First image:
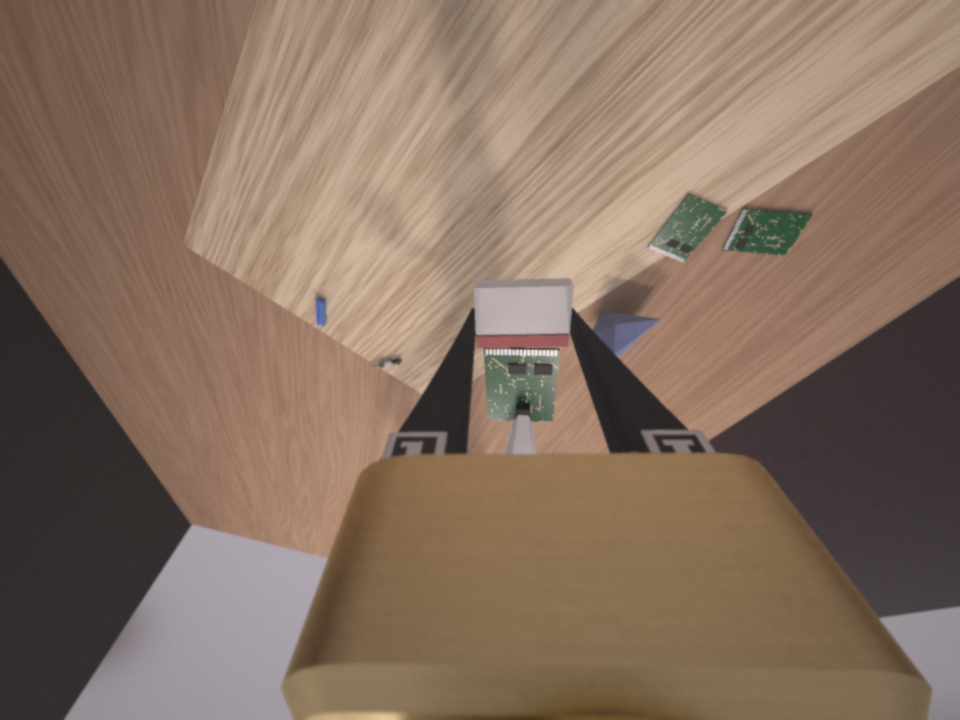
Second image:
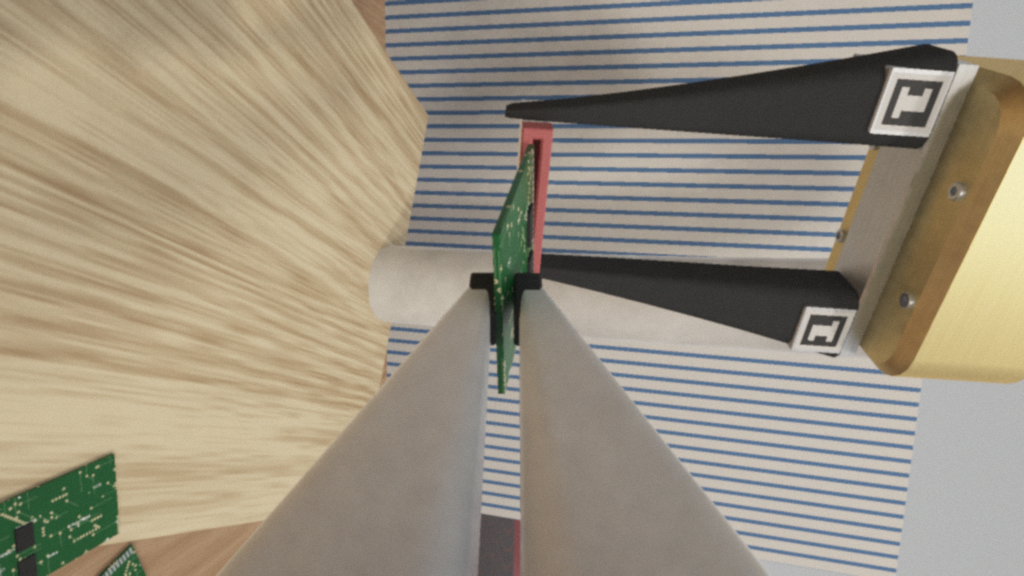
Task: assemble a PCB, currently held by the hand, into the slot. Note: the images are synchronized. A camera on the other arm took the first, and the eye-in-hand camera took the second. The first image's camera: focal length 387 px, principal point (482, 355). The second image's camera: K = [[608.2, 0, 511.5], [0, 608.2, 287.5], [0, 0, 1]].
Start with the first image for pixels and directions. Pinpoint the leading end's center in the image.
(521, 348)
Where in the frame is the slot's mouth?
(521, 343)
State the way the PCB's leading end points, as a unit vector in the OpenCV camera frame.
[-0.05, -0.77, -0.63]
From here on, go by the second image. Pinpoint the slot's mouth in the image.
(531, 208)
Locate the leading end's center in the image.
(531, 211)
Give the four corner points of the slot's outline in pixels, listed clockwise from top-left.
(532, 139), (541, 140), (529, 269), (522, 269)
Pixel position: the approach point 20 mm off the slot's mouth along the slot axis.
(532, 238)
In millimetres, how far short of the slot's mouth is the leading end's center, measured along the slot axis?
2.8 mm
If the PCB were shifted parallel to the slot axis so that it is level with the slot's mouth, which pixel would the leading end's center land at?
(531, 208)
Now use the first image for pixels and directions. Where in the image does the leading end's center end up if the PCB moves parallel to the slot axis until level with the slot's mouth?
(521, 343)
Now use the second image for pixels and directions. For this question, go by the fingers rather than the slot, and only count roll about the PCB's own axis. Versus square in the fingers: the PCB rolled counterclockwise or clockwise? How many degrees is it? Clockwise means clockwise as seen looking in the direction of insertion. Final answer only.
counterclockwise, 1 degree
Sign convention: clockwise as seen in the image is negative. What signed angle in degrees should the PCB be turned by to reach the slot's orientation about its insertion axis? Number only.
-5
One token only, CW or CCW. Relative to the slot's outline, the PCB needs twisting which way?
CW
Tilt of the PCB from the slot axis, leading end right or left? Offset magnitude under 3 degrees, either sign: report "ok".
right
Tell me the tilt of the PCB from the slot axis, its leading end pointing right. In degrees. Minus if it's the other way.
8
